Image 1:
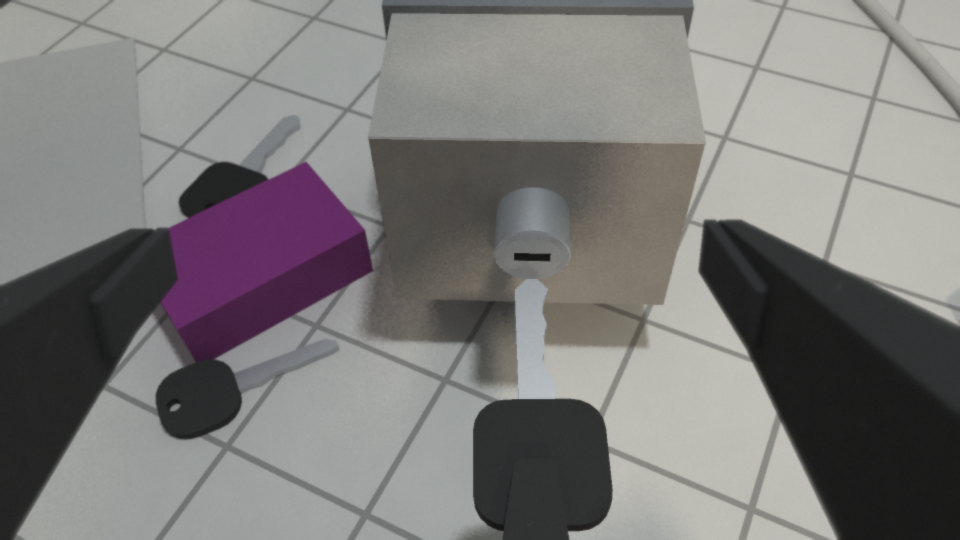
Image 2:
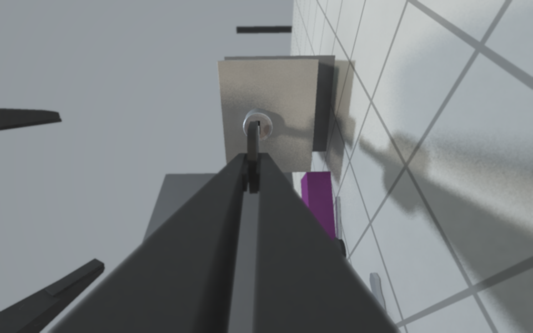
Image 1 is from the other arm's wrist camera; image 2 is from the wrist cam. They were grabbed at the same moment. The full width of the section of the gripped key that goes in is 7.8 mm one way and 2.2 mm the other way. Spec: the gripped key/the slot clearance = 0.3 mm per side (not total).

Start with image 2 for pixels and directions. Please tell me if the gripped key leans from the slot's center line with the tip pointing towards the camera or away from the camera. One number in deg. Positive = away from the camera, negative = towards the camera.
3
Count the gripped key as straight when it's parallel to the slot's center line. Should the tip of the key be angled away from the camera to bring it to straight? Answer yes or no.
no
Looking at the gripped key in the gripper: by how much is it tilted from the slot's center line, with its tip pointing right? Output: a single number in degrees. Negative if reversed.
1
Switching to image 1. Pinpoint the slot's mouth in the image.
(532, 257)
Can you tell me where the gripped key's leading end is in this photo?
(531, 281)
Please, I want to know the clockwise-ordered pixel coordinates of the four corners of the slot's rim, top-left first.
(514, 252), (550, 253), (550, 261), (514, 260)
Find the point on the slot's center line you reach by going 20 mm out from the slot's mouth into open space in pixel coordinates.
(531, 328)
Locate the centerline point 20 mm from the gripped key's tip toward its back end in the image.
(535, 356)
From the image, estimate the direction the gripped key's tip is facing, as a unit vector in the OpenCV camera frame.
[0.00, -0.78, 0.63]
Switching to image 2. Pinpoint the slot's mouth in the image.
(257, 127)
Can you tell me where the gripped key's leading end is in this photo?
(257, 131)
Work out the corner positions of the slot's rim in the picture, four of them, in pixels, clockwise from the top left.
(255, 120), (260, 120), (260, 134), (255, 134)
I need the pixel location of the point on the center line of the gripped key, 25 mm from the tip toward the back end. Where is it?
(255, 143)
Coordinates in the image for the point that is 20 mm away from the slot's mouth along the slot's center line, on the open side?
(257, 137)
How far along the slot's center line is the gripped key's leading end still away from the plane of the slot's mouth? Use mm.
7.2 mm
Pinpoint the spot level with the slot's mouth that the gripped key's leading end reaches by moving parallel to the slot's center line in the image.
(257, 127)
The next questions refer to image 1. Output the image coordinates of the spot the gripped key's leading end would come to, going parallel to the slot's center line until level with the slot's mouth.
(531, 257)
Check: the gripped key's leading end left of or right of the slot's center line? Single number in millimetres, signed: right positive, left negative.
-0.1
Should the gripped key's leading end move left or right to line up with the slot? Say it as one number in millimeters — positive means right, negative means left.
0.1
